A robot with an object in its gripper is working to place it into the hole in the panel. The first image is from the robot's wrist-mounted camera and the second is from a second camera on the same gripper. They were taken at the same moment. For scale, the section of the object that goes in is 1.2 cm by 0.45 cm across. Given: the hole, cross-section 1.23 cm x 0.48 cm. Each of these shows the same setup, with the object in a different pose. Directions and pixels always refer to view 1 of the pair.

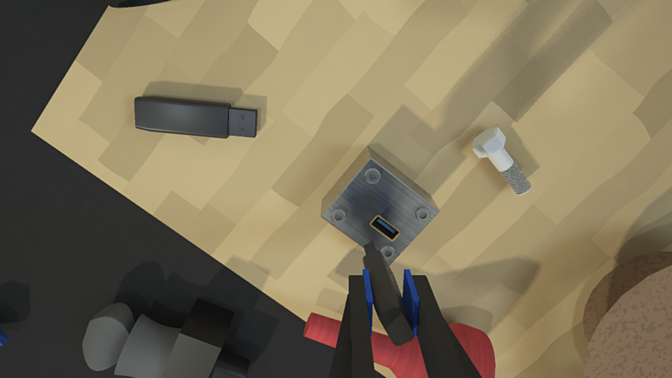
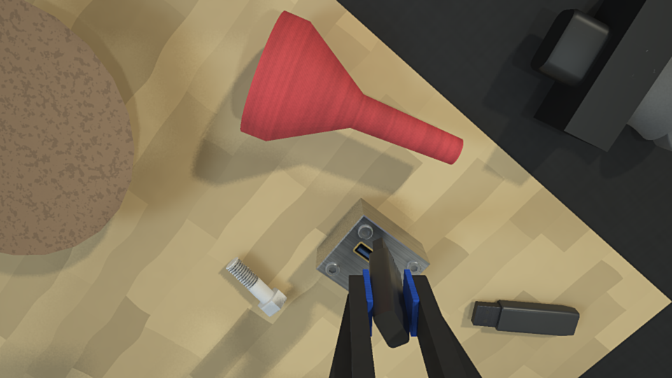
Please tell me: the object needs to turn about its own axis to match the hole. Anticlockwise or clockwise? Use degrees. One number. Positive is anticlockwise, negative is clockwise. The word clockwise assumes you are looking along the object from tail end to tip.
24
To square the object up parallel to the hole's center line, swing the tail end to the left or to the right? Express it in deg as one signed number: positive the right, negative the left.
-3
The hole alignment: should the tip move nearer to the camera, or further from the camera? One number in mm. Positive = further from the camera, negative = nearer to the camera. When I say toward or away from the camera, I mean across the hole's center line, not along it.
-6
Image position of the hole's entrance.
(385, 228)
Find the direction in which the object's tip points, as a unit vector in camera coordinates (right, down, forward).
[-0.05, -0.30, 0.95]

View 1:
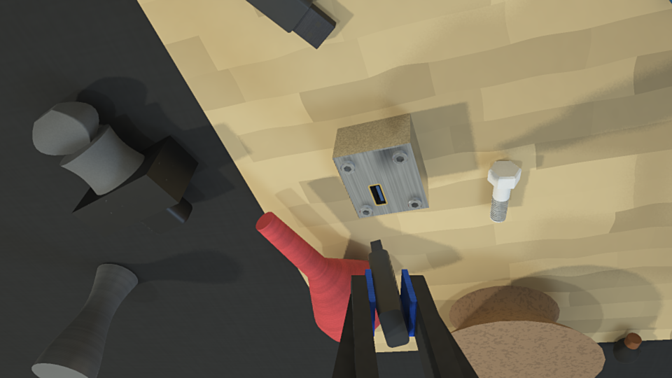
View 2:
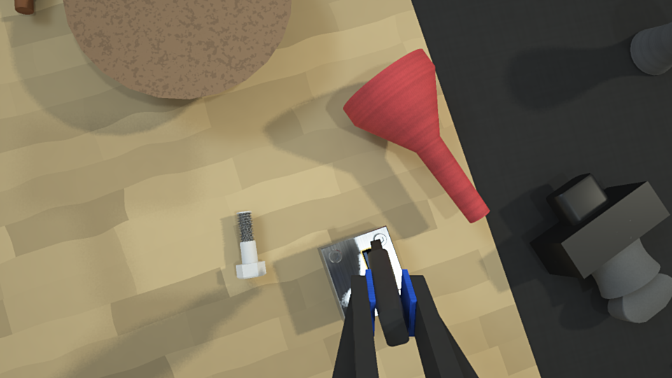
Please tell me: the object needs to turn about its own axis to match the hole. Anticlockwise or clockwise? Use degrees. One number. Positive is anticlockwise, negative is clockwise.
1
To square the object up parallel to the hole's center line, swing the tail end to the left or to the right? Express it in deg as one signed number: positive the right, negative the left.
-7
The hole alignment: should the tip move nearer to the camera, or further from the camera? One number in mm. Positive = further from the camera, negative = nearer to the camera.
-5
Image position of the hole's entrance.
(378, 194)
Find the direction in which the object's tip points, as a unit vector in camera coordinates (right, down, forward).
[0.00, -0.33, 0.94]
